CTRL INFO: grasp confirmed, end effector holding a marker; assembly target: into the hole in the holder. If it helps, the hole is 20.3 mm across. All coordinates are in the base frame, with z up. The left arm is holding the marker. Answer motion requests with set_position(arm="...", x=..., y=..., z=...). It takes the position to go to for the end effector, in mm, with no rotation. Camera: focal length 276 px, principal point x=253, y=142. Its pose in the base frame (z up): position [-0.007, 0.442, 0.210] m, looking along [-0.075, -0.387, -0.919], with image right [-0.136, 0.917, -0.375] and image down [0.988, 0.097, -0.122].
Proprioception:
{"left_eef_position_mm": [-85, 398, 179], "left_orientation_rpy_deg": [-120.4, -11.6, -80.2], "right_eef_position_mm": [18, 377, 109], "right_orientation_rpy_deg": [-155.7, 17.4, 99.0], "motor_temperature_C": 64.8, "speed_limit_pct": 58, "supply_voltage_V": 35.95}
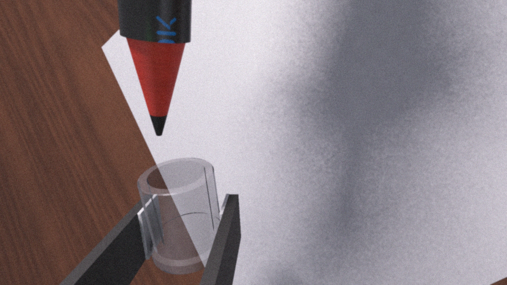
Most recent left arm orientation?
[-120.4, -11.6, -80.2]

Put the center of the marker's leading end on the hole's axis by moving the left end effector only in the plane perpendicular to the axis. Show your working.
Now at [-85, 398, 179]
Move by [-3, -2, -5]
x: -85 - 3 = -88
y: 398 - 2 = 396
z: 179 - 5 = 174
Final answer: set_position(arm="left", x=-88, y=396, z=174)

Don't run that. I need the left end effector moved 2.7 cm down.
set_position(arm="left", x=-85, y=398, z=152)
